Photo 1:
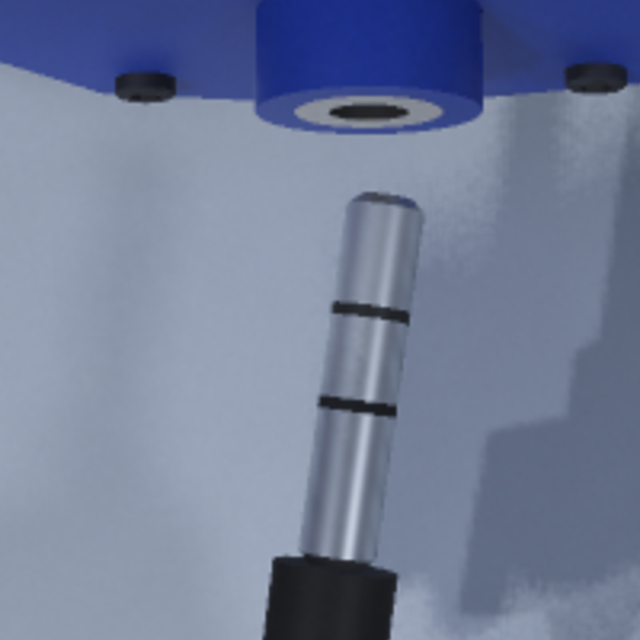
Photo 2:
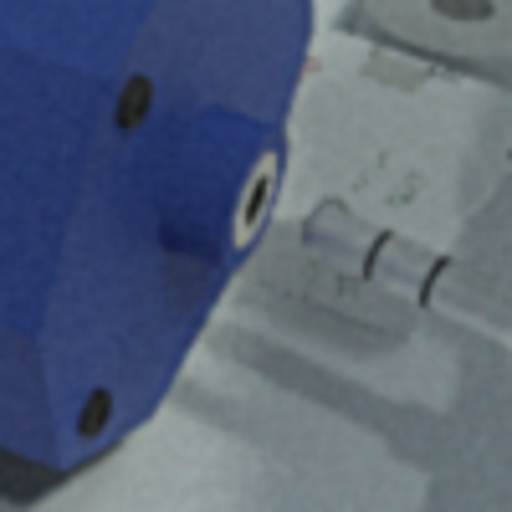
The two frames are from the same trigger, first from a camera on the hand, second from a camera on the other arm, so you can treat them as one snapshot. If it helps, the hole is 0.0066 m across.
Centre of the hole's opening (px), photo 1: (368, 112)
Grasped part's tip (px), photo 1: (387, 197)
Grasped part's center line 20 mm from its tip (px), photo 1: (352, 443)
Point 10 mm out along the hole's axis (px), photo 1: (368, 234)
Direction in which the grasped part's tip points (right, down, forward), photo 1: [0.14, -0.99, -0.01]
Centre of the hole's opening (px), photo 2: (256, 200)
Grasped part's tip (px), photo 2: (311, 224)
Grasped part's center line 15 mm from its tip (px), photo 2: (422, 276)
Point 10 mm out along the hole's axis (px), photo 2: (334, 228)
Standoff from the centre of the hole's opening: 0.007 m
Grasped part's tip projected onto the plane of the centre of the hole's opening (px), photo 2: (258, 205)
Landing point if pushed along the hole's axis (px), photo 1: (387, 115)

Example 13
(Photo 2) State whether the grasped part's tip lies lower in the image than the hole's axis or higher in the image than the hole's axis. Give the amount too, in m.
0.000 m

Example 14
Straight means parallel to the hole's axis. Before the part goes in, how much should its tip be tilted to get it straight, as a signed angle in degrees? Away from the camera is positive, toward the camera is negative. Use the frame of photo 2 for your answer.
-7°

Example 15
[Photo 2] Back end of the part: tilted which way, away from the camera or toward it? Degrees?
Toward the camera, 7°

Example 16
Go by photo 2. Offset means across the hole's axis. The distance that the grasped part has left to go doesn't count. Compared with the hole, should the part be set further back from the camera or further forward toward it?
Further forward

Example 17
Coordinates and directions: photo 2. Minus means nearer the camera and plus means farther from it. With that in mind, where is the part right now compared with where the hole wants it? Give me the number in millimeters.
+2 mm

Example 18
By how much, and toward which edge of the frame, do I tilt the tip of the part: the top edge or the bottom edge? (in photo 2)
5° toward the bottom edge

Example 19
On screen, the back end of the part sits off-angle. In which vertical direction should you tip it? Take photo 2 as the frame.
Up
